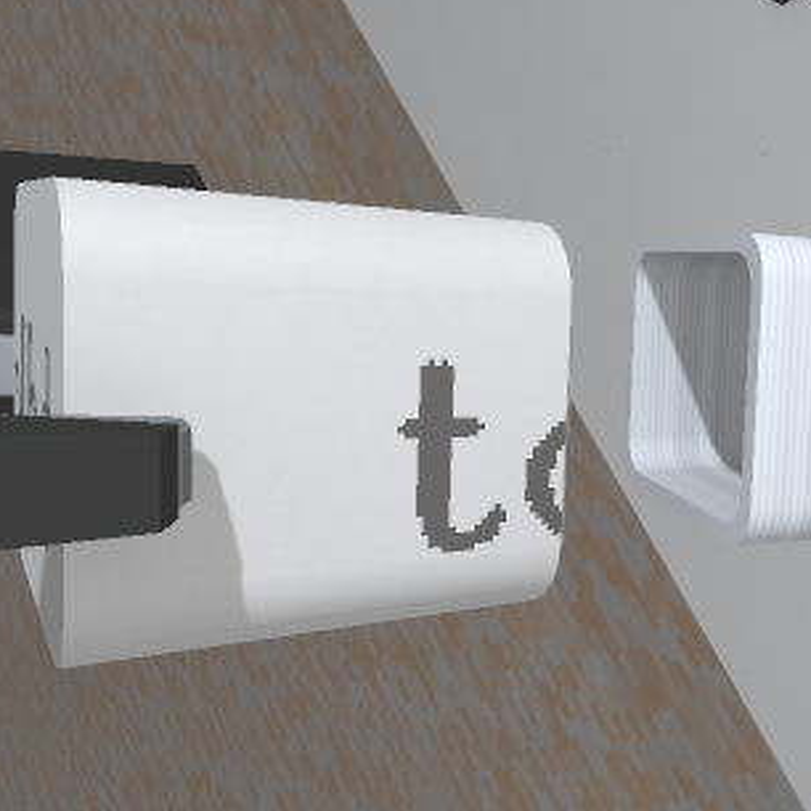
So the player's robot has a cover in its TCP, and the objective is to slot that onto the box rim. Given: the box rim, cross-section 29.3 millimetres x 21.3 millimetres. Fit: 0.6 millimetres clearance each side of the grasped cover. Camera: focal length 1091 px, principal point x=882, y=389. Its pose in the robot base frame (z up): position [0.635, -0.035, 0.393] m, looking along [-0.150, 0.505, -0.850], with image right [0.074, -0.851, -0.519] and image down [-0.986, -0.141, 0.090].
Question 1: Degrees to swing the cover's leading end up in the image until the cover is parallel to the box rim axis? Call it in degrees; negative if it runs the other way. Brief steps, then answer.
Leading end at x=470, y=390
20 mm back along its center line: x=148, y=394
If it were straight, that would be at x=146, y=388
The difference has a component of 6.0 px down in the image
At about 15.76 px/mm, that's 6.0 / 15.76 = 0.4 mm
Its rear end leans asin(0.4 / 20) = 1° that way, so its leading end points up in the image
Answer: -1
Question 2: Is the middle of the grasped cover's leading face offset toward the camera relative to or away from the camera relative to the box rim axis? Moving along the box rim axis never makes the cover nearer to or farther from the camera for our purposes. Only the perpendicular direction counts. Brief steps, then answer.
Leading end at x=470, y=390, box rim at x=681, y=374
Gap along the axis ≈ 14.7 mm
Pushed straight on, it lands at x=662, y=392
Its miss has a component of 19.0 px away from the camera
Scale that way ≈ 4.16 px/mm
Offset = 19.0 / 4.16 = 4.6 mm
Answer: Away
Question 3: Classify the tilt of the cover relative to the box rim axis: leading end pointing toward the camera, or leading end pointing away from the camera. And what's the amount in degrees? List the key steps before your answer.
If it were straight, the cover would be seen about 81° from end-on
It's seen about 69° from end-on
Its rear end leans 81 - 69 = 12° toward the camera, so its leading end points away from the camera
Answer: 12° away
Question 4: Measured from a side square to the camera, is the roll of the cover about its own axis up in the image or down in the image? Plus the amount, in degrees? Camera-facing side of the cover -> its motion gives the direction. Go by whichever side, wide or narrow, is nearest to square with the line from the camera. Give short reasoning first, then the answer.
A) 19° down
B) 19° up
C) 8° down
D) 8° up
Across its leading end, its midline runs from x=464, y=555 to x=477, y=220
Square to the camera, that would run from x=473, y=559 to x=468, y=222
So it's rolled about 8° down in the image
Answer: C
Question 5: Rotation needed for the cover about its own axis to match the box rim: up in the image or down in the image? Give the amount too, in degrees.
1° up
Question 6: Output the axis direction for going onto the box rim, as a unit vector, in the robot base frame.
[-0.02, -0.49, -0.87]
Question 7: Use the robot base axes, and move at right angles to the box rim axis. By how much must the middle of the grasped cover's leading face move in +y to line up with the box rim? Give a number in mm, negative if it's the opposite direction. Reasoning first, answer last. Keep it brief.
Move down in the image ≈ -1.4 mm, along [-0.99, -0.13, 0.09]
Move away from the camera ≈ -4.6 mm, along [-0.16, 0.86, -0.48]
y: -1.4 × -0.13 + -4.6 × 0.86 = -3.8 mm
Answer: -3.8
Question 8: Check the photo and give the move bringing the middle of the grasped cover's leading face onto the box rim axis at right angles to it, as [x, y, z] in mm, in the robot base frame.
[2.1, -3.7, 2.1]
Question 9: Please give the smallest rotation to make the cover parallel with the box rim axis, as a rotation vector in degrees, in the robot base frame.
[-12, -1, 1]
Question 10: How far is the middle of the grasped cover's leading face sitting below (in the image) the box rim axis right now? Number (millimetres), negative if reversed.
1.4
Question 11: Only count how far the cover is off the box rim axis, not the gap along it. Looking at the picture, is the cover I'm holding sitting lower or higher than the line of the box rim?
lower
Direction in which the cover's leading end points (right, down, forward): [0.75, -0.01, 0.66]
